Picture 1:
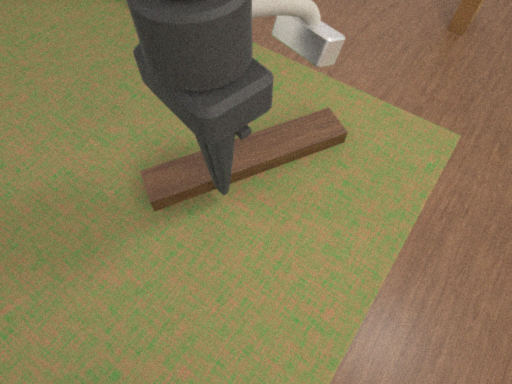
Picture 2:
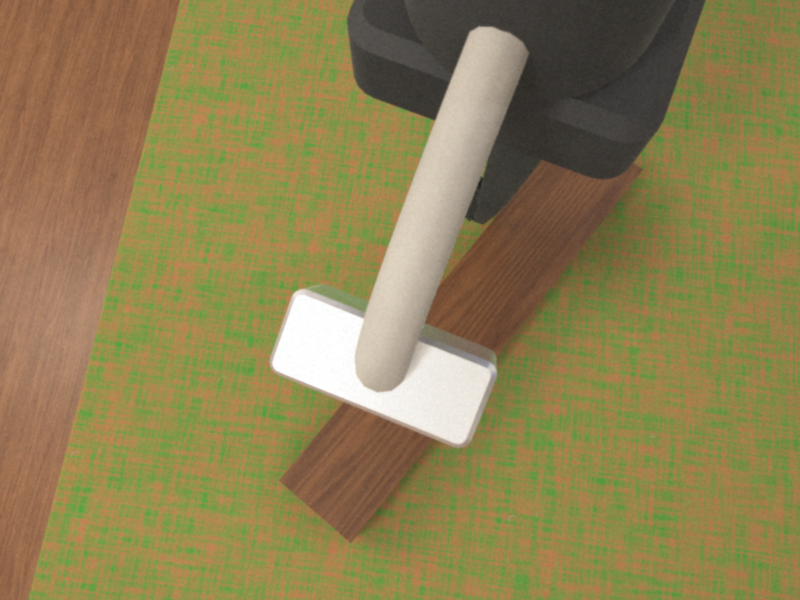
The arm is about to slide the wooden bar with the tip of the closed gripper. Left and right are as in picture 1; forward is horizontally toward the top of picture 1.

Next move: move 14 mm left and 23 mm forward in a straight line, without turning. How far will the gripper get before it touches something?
About 3 mm
